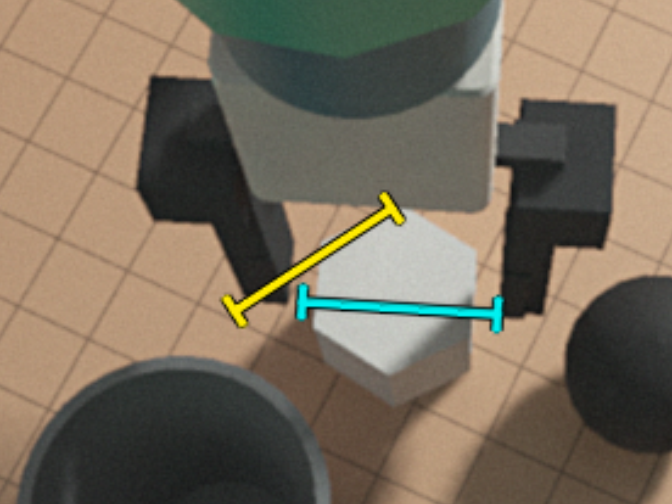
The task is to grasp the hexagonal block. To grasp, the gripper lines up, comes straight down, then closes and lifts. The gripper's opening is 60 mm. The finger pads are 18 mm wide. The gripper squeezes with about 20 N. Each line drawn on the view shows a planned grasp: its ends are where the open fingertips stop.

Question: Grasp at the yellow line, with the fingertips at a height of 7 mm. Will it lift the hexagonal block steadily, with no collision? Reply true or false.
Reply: false
